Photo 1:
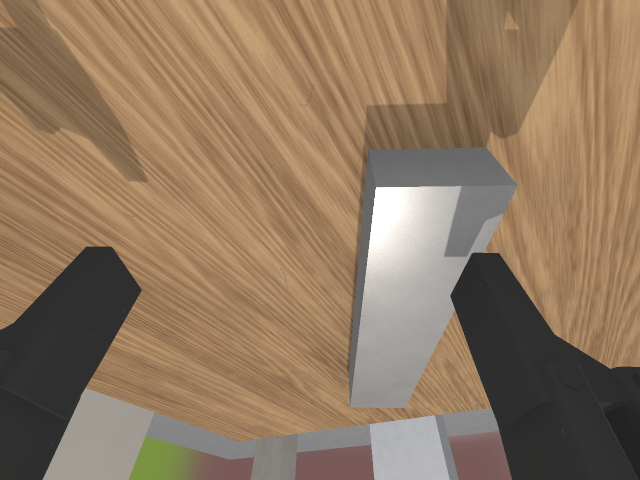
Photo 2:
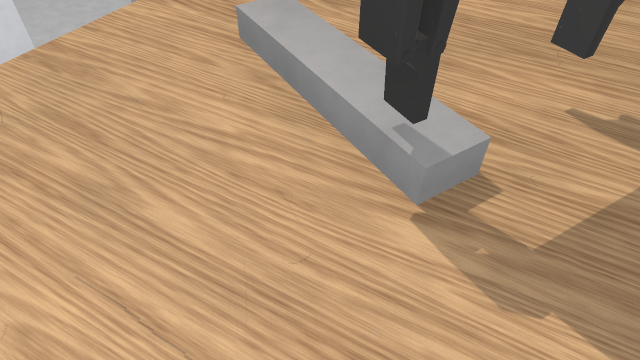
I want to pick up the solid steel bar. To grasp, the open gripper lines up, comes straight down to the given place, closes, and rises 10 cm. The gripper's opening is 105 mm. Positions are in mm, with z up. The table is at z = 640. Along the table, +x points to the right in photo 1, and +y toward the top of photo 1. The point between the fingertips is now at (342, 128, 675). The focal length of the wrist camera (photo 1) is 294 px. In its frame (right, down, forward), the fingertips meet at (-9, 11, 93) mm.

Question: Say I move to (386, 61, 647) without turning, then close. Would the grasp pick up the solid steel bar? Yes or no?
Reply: Yes

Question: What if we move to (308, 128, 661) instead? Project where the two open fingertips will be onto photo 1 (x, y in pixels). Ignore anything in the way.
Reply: (51, 239) and (347, 244)

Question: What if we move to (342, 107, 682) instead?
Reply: (144, 326) and (446, 332)

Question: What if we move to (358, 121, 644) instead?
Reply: (210, 226) and (468, 230)

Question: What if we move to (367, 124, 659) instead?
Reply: (220, 245) and (510, 249)

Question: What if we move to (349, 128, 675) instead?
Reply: (148, 270) and (481, 276)
